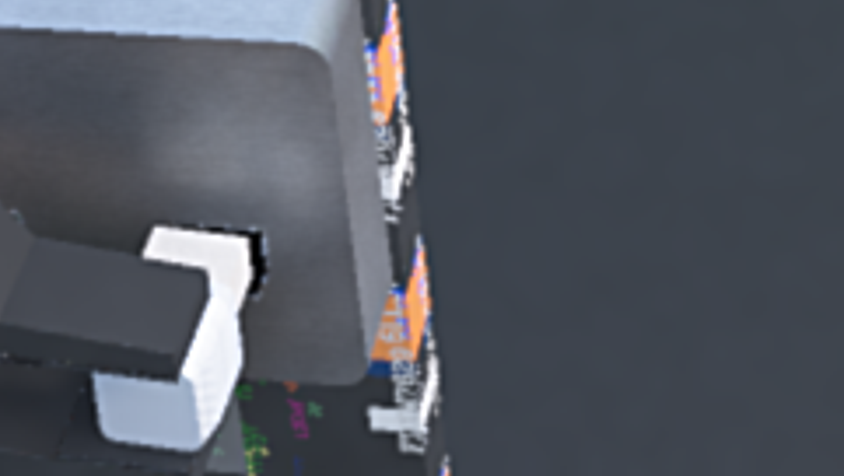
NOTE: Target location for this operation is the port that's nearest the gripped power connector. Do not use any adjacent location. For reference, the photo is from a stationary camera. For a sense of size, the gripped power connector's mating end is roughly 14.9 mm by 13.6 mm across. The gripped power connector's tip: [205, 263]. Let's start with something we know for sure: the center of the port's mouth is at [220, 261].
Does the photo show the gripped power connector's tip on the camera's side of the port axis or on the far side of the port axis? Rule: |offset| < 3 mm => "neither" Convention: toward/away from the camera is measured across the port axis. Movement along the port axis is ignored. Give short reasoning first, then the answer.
Tip at [205, 263], port at [220, 261]
Gap along the axis ≈ 6.4 mm
Pushed straight in, it lands at [214, 236]
Its miss has a component of 21.1 px towards the camera
Scale that way ≈ 4.6 px/mm
Offset = 21.1 / 4.6 = 4.6 mm
So: camera's side

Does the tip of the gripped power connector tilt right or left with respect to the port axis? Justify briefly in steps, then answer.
Tip at [205, 263]
30 mm back along its center line: [150, 399]
If it were straight, that would be at [159, 395]
The difference has a component of 7.7 px left
At about 6.59 px/mm, that's 7.7 / 6.59 = 1.2 mm
Its rear end leans asin(1.2 / 30) = 2° that way, so its tip points right
So: right
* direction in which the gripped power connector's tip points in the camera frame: [0.26, -0.55, 0.79]
